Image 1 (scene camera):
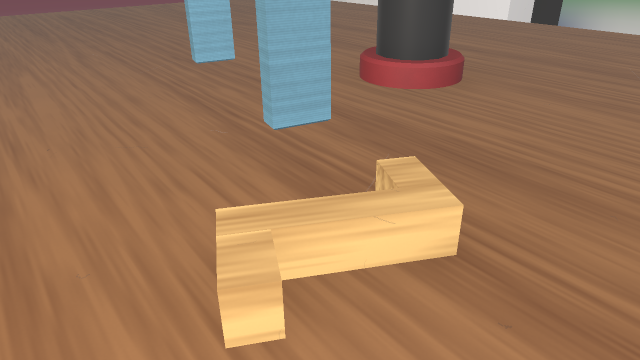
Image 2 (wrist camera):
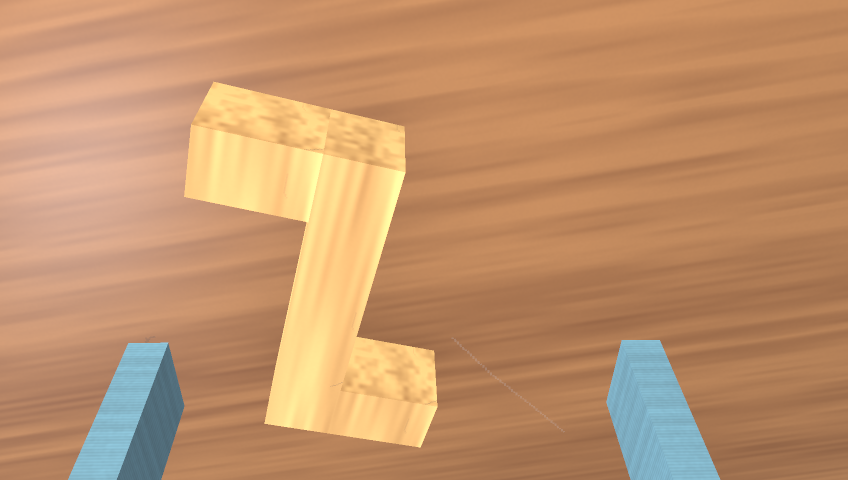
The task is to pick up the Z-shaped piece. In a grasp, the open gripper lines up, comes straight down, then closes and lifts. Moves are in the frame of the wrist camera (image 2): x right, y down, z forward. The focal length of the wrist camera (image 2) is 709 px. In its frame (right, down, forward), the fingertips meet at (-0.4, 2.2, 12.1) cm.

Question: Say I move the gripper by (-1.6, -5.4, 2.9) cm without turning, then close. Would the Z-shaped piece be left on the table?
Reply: Yes.

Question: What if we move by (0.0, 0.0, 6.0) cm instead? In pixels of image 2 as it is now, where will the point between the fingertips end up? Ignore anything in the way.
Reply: (406, 327)
